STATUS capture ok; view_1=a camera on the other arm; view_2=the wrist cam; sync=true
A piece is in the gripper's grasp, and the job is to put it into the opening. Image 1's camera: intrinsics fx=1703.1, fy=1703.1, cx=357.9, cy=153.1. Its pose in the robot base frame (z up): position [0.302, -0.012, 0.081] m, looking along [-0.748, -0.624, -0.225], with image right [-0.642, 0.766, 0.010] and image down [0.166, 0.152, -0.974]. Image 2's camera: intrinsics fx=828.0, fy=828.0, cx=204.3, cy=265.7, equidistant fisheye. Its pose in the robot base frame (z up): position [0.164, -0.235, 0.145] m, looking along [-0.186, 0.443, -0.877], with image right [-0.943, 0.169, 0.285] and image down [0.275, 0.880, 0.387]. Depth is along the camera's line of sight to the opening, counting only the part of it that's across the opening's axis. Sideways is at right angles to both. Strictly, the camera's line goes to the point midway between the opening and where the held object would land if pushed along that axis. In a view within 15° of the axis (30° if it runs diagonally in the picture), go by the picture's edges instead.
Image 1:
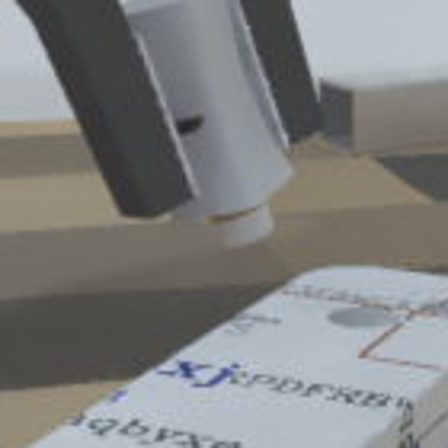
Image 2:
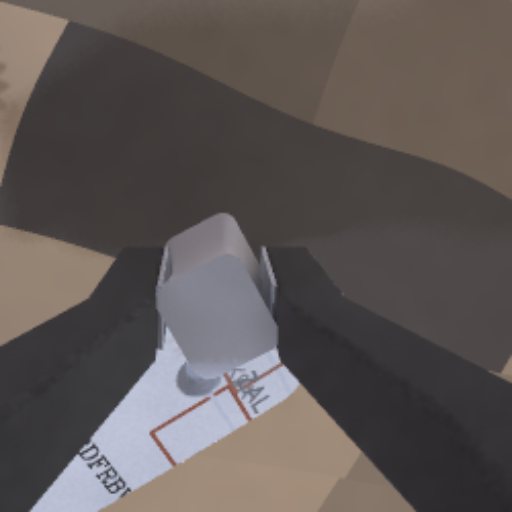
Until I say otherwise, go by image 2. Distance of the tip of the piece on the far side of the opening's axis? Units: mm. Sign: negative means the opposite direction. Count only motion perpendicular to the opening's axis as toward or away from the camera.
-23.1

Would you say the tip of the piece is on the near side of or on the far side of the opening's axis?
Near side

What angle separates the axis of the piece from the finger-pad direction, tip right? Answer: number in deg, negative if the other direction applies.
0.0

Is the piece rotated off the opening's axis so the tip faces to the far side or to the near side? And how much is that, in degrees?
16.4° to the far side

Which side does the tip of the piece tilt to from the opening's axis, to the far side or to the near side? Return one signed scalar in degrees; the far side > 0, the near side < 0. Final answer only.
+16.4
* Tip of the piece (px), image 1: [247, 235]
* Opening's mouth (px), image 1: [363, 315]
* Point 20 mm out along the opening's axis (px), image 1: [364, 163]
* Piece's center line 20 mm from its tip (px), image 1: [198, 104]
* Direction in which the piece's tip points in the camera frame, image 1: [0.31, 0.91, 0.27]
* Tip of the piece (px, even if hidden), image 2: [214, 256]
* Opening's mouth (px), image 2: [199, 377]
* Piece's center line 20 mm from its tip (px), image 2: [216, 287]
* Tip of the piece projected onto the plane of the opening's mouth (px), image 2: [207, 247]
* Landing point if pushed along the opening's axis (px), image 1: [247, 265]
